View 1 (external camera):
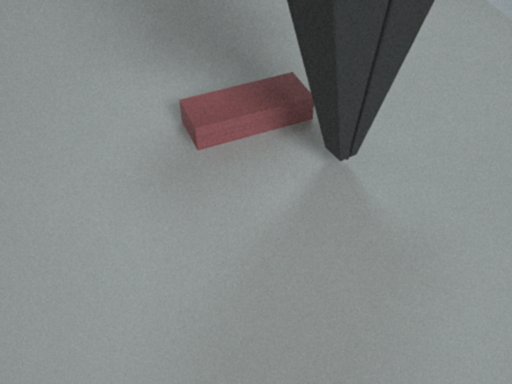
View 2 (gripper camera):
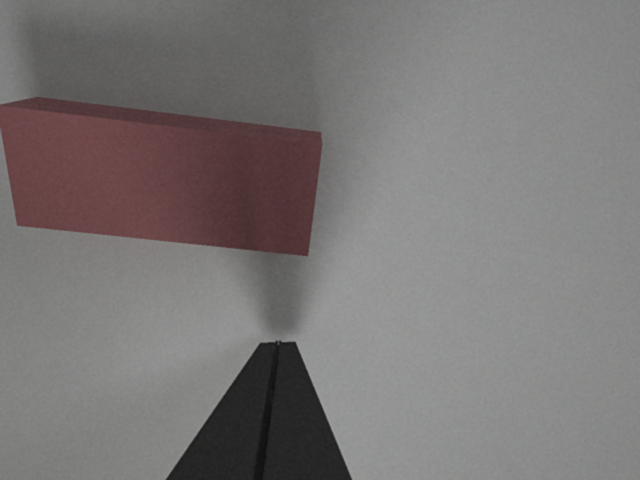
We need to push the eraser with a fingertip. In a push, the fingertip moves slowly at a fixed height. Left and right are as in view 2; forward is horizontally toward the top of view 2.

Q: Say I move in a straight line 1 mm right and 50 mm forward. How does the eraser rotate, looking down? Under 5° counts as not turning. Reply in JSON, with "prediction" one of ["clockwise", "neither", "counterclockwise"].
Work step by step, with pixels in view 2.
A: The push goes from (279, 356) to (274, 156).
In view 2, it goes mostly up.
The center of mass is at (174, 177).
The push's line passes right of the center of mass.
Pushing up, right of the center of mass, turns it counterclockwise.
Answer: {"prediction": "counterclockwise"}

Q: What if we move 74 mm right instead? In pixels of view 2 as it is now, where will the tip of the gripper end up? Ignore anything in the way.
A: (574, 353)
